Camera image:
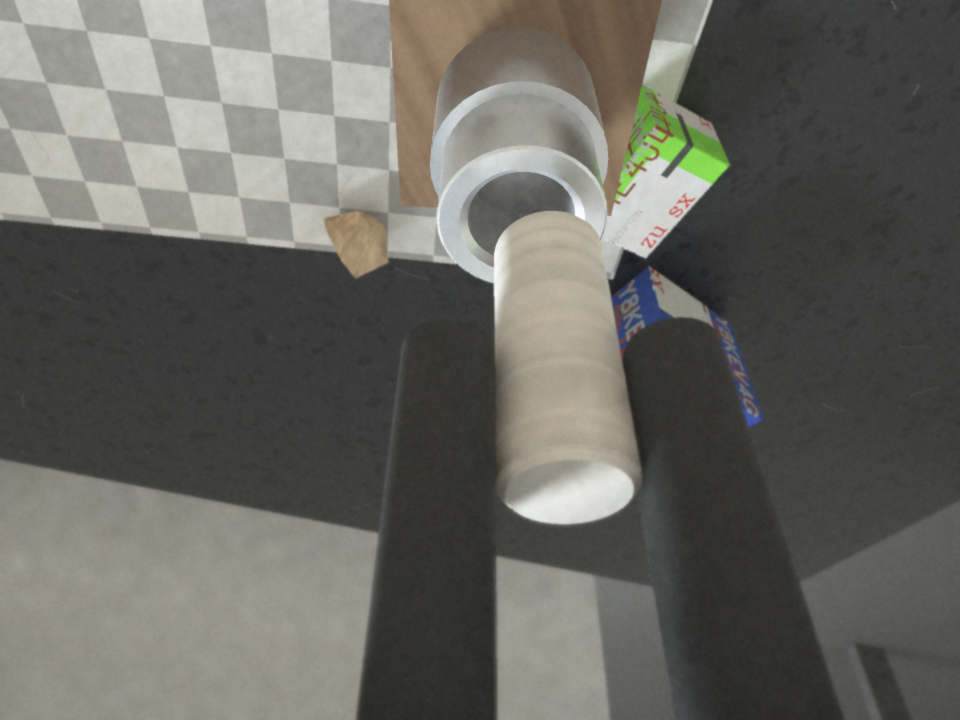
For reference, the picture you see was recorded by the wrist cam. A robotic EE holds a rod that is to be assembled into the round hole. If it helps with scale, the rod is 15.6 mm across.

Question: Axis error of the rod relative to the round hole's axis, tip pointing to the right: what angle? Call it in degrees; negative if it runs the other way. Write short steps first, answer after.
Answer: Tip at [547, 250]
30 mm back along its center line: [562, 415]
If it were straight, that would be at [562, 413]
The difference has a component of 0.9 px to the left
At about 8.63 px/mm, that's 0.9 / 8.63 = 0.1 mm
Its rear end leans asin(0.1 / 30) = 0° that way
Answer: 0
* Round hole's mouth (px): [521, 224]
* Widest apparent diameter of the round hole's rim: 109 px
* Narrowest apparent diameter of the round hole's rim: 89 px
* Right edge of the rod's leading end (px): [593, 246]
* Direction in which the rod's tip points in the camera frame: [0.01, -0.75, 0.66]
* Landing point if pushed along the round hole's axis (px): [544, 220]
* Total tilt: 1°
